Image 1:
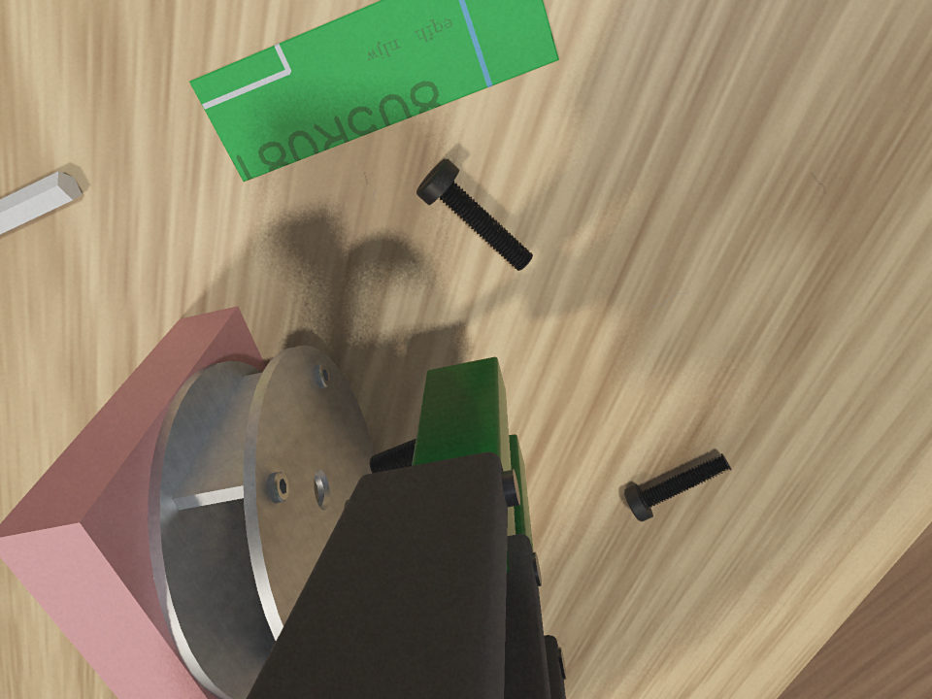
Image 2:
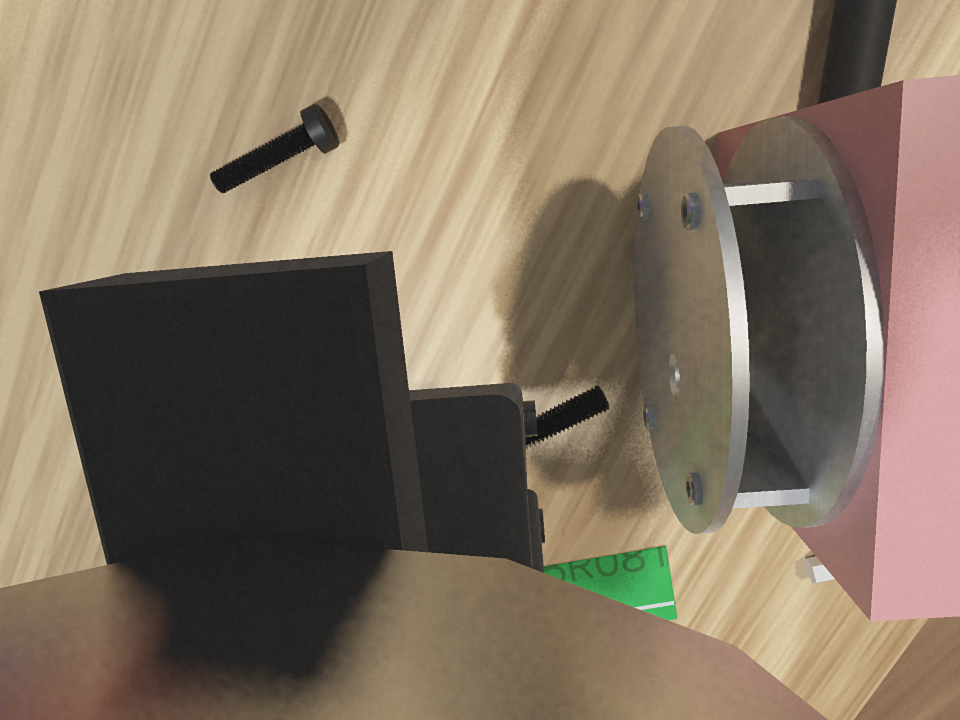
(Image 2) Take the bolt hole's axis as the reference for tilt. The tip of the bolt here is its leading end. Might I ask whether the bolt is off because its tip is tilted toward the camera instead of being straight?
No
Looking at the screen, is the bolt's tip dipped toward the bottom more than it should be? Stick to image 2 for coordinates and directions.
No
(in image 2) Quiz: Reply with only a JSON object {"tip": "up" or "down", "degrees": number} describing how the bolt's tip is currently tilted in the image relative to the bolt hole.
{"tip": "up", "degrees": 22}
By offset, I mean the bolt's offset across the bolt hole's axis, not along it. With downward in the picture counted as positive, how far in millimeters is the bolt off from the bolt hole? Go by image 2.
+3.3 mm
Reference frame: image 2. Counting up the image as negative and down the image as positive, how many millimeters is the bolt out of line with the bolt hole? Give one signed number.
+3.3 mm
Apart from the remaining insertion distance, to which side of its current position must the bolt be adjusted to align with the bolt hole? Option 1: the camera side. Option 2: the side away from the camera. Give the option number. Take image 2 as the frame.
1
